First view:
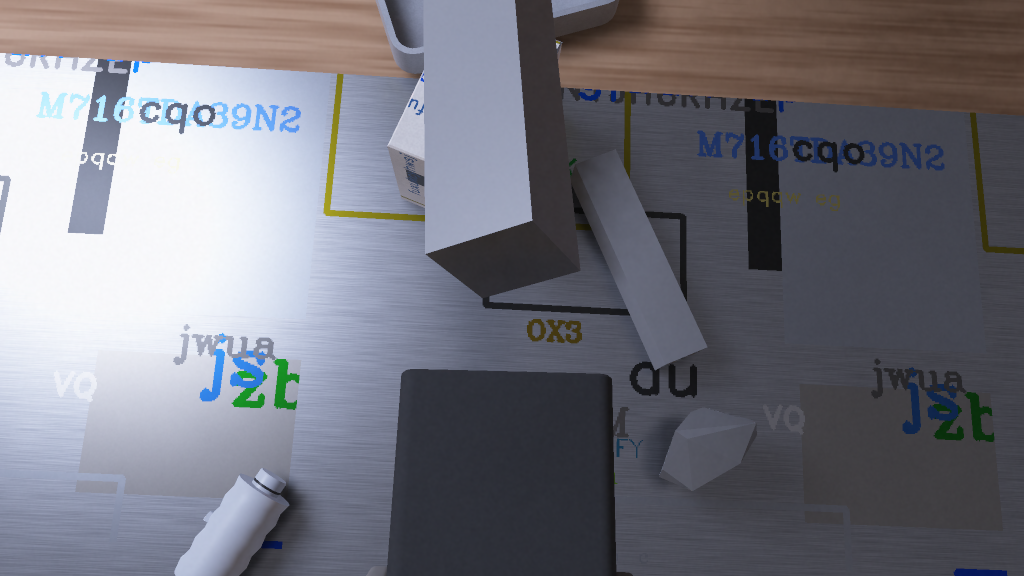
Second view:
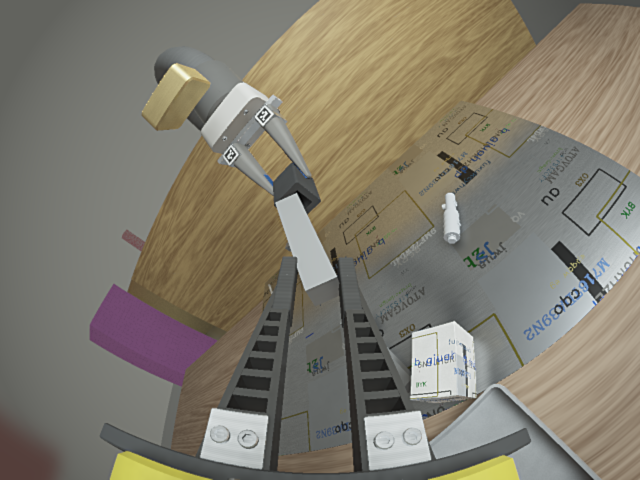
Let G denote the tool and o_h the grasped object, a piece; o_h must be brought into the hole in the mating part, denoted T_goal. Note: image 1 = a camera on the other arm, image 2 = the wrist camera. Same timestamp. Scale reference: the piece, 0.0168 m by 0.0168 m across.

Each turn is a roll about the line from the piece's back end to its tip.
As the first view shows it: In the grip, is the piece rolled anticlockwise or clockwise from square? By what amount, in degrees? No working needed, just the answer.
18 deg clockwise

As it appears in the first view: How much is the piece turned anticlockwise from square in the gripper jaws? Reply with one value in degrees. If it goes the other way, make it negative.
-18

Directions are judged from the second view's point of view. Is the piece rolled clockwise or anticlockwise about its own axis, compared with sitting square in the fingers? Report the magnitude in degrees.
18 deg anticlockwise

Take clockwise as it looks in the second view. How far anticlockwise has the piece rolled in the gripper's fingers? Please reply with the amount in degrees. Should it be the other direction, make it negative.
18
